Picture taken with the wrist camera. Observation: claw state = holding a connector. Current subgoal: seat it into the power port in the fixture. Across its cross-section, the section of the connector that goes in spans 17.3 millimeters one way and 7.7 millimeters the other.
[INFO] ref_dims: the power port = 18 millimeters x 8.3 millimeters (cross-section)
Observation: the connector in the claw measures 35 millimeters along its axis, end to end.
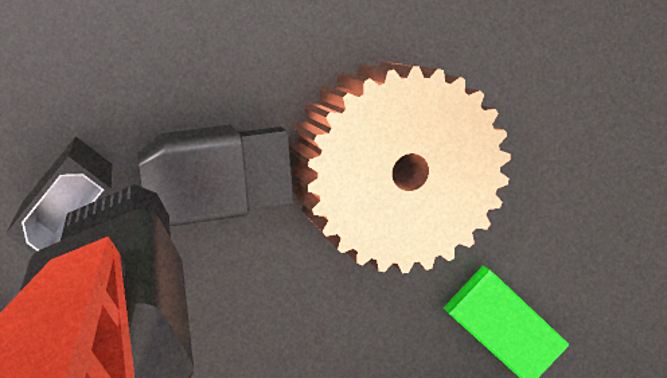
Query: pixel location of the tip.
(111, 216)

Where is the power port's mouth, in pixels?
(58, 211)

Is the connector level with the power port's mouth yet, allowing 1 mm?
no

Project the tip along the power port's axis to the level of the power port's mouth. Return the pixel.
(112, 175)

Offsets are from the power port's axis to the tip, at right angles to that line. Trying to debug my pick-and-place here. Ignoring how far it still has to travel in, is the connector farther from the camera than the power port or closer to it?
Closer

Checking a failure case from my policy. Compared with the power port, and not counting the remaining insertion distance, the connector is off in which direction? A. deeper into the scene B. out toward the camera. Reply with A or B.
B

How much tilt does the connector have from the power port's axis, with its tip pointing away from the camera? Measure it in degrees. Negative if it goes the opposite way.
-13

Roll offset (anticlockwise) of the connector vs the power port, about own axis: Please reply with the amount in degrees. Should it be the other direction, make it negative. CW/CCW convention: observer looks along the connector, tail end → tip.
-25

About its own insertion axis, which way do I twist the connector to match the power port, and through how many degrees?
Counterclockwise, through 25 degrees.
